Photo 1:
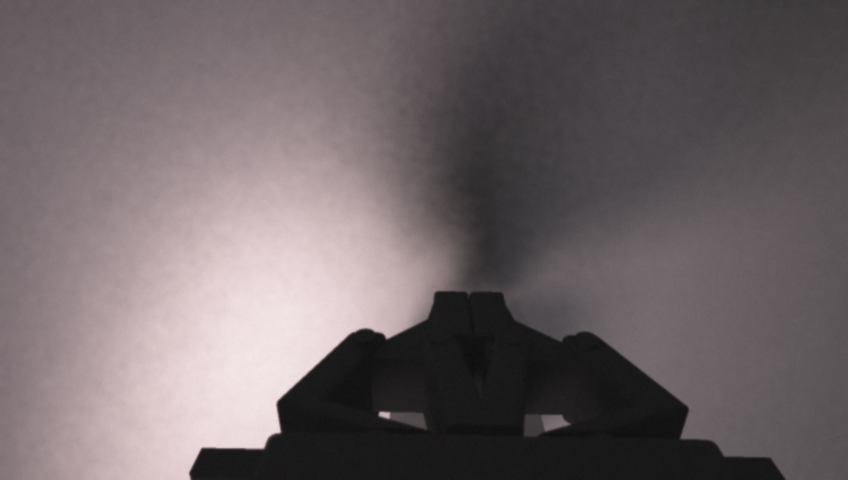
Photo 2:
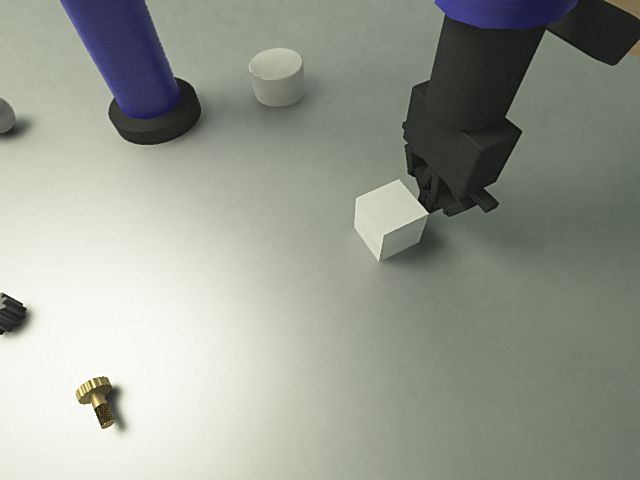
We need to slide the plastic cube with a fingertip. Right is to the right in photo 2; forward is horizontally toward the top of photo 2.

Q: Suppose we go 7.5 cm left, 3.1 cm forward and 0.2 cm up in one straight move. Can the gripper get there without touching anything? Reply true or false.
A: false
